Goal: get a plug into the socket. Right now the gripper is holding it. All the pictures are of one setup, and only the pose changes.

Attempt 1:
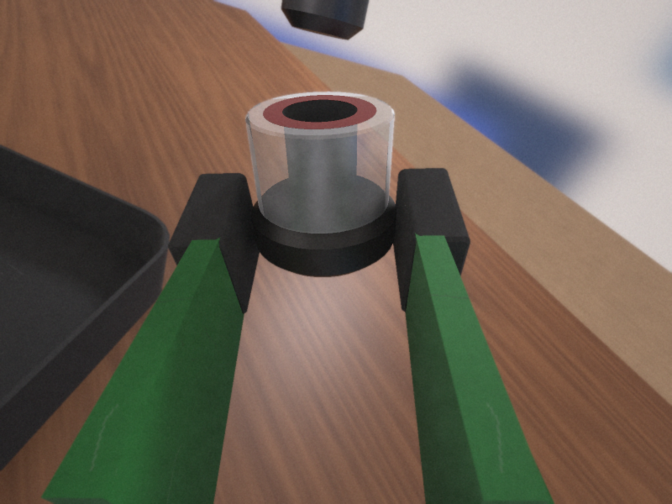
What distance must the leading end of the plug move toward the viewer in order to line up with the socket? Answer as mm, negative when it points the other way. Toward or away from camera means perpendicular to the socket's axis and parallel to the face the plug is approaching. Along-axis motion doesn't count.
-1.4

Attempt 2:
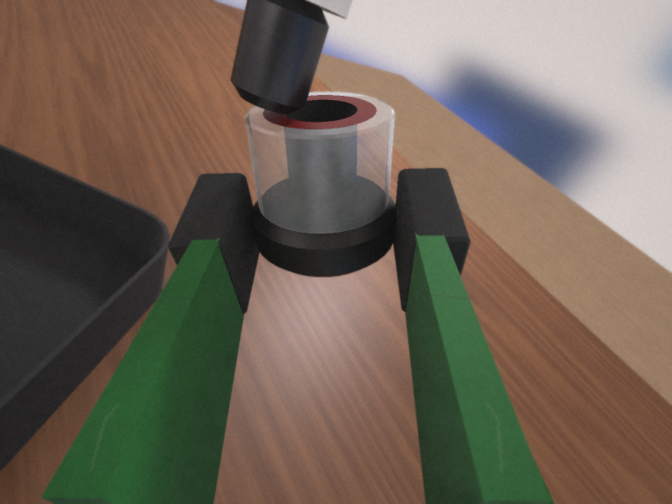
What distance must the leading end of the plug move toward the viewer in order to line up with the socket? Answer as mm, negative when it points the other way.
-0.8

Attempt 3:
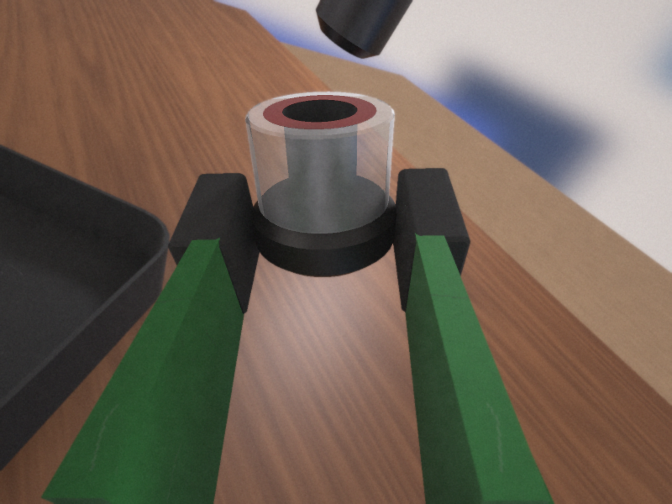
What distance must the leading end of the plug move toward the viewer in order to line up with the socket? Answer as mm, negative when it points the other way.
4.0

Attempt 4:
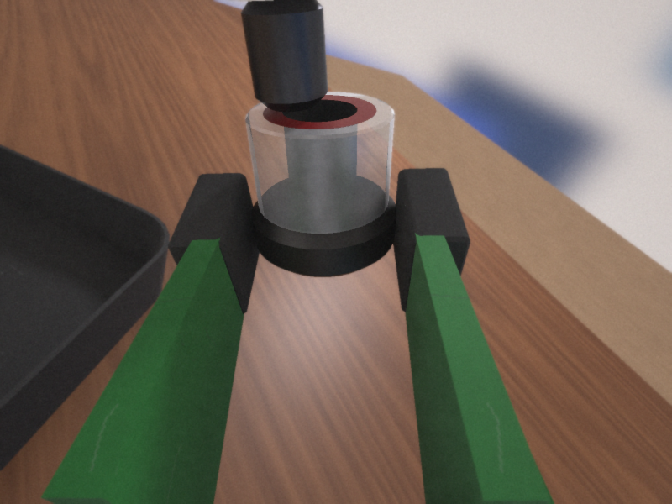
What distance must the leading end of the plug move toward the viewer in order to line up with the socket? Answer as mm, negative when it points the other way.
1.3

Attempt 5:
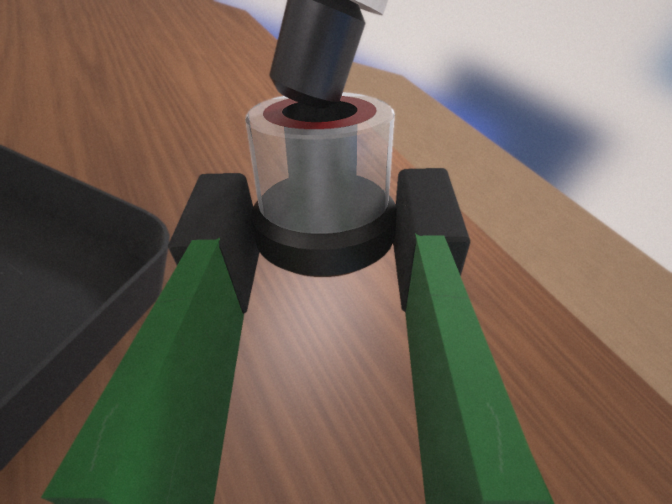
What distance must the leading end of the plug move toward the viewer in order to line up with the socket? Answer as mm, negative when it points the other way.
1.0

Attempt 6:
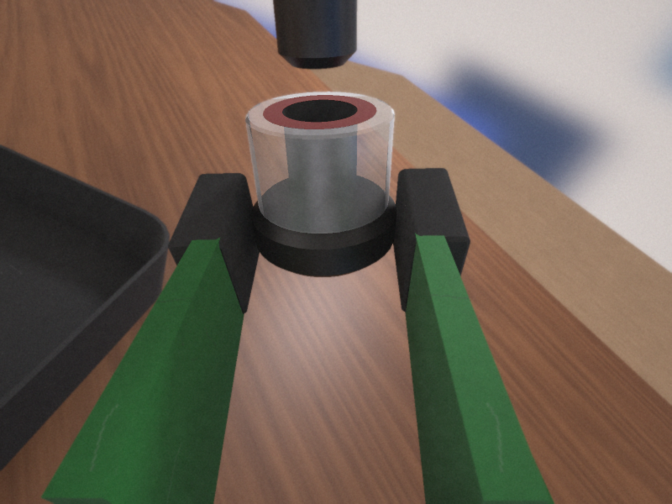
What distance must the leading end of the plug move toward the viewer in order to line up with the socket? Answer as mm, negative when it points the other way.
0.0

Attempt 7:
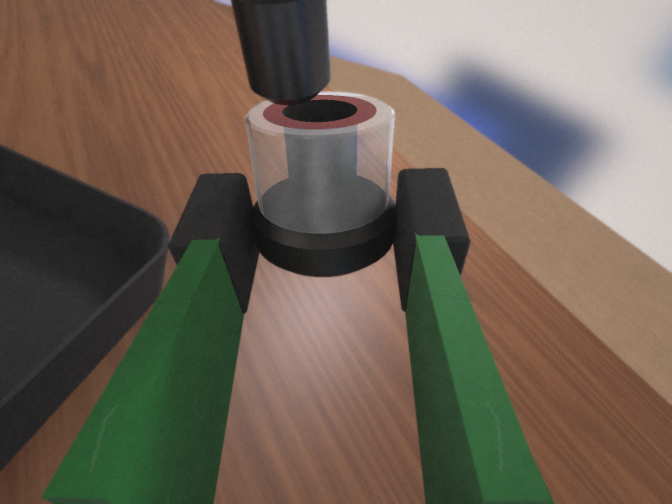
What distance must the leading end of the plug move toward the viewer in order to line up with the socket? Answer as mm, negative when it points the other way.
-3.6

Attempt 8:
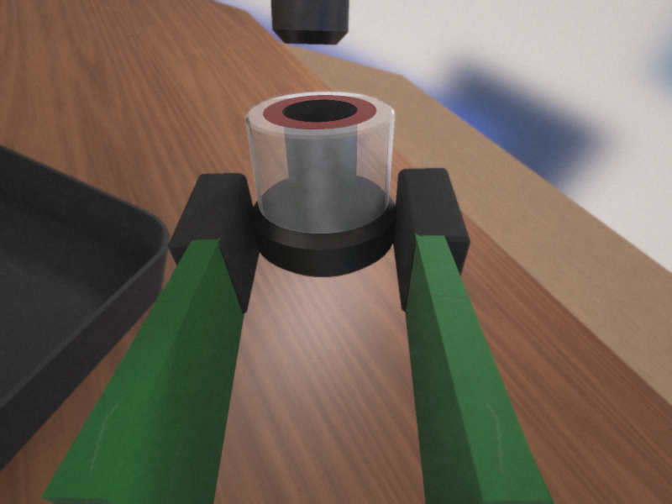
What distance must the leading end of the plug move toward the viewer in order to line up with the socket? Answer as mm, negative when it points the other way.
3.8
